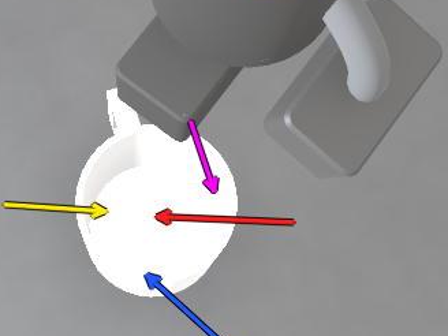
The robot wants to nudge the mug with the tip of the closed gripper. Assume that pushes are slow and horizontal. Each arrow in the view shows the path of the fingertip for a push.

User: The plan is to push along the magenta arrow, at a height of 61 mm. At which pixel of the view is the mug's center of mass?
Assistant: (151, 208)

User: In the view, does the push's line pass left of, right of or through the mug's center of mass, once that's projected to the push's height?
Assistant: Right of it

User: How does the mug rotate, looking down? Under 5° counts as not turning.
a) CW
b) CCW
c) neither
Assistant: a
